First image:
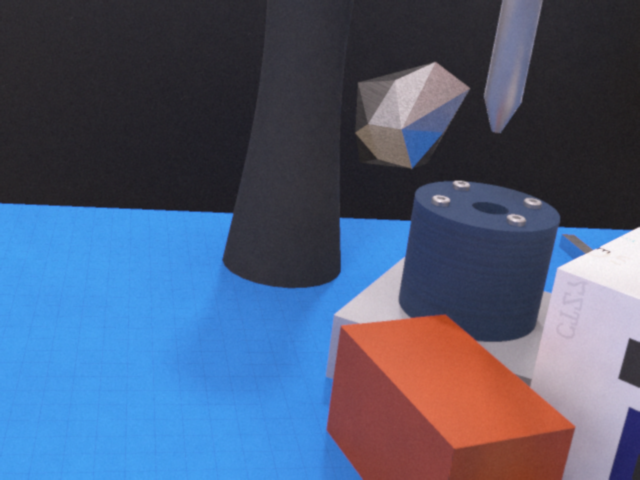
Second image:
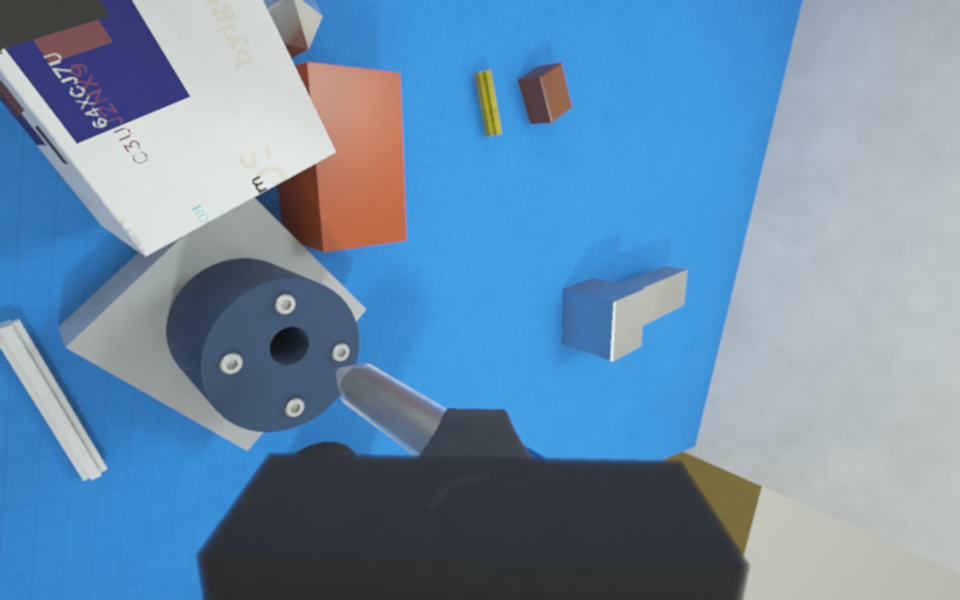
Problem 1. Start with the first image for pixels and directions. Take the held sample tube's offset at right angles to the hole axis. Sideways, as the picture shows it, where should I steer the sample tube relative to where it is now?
Further right
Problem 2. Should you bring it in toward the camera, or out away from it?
Out away from it
